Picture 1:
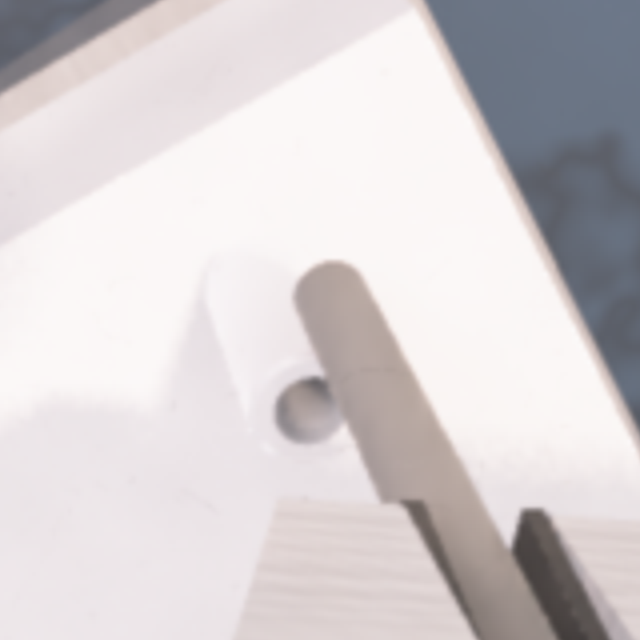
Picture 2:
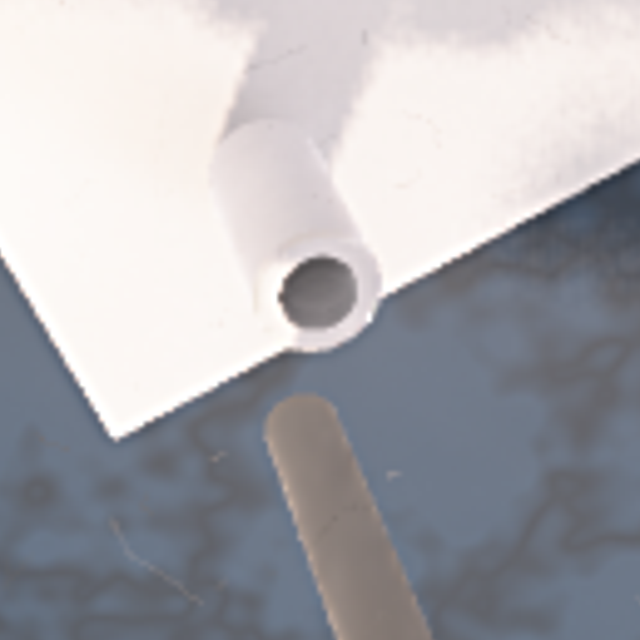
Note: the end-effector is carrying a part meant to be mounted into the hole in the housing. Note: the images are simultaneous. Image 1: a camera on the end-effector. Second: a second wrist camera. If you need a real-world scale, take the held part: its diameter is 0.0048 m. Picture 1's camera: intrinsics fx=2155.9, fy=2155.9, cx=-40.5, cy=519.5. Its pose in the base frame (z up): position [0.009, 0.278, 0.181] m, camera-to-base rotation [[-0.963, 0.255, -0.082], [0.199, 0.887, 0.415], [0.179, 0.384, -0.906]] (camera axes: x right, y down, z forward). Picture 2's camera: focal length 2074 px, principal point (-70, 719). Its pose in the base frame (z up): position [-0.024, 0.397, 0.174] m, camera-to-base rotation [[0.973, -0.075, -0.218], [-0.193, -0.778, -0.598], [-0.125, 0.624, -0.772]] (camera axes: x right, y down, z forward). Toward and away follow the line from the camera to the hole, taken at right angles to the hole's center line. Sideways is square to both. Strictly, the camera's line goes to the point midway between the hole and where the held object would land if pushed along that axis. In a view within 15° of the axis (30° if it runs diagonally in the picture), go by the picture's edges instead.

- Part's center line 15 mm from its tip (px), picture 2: (345, 540)
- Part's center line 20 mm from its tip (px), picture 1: (396, 432)
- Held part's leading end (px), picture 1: (330, 294)

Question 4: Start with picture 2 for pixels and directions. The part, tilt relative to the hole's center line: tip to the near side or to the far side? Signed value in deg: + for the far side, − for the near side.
0
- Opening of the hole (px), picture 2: (318, 294)
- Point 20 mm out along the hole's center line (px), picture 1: (371, 559)
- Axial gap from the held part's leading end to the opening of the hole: 1.1 mm
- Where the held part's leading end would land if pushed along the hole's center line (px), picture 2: (298, 419)
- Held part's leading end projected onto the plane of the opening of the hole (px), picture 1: (327, 288)
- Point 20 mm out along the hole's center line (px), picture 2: (383, 435)

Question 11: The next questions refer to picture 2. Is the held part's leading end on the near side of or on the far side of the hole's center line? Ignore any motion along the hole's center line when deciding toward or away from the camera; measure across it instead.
Far side

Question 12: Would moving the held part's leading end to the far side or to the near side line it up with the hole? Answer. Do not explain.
Near side
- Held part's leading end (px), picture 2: (301, 427)
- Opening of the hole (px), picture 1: (310, 411)

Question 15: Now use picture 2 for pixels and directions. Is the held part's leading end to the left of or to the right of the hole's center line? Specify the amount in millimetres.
Left, 4.2 mm

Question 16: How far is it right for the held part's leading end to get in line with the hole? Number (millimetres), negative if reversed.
4.2
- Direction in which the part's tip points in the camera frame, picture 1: [-0.03, -0.47, 0.88]
